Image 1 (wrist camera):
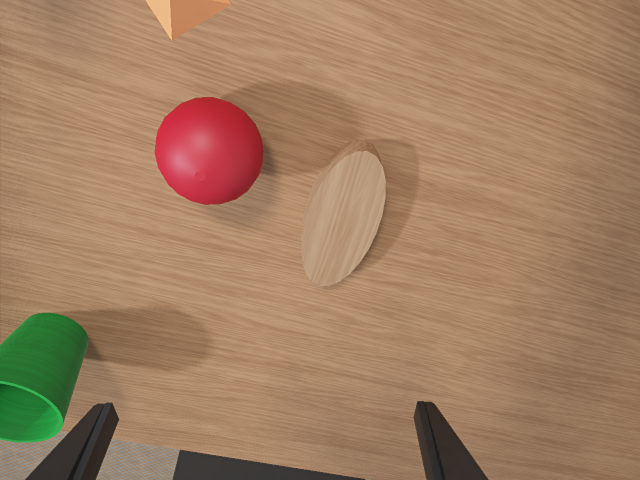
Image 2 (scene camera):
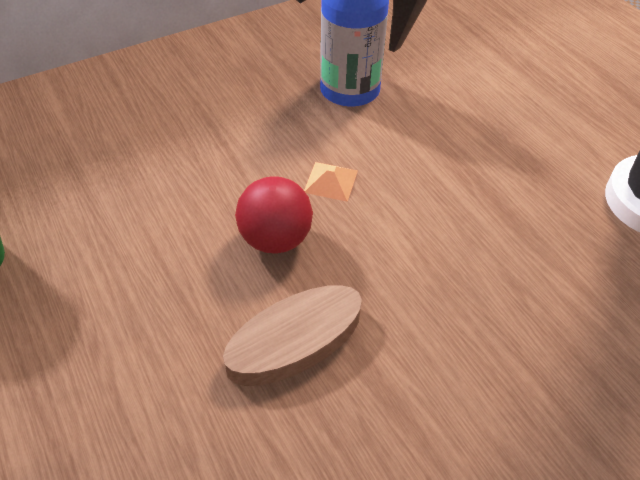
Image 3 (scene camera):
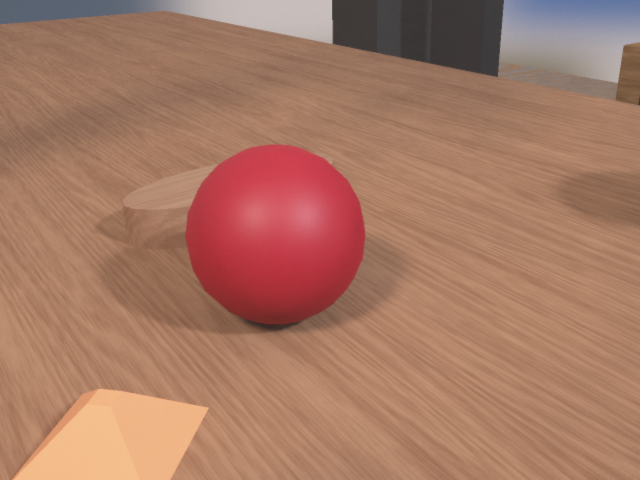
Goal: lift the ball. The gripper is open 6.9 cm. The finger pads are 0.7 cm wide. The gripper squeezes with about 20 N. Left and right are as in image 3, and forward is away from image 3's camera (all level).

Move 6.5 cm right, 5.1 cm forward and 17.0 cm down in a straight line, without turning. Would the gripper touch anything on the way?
No.
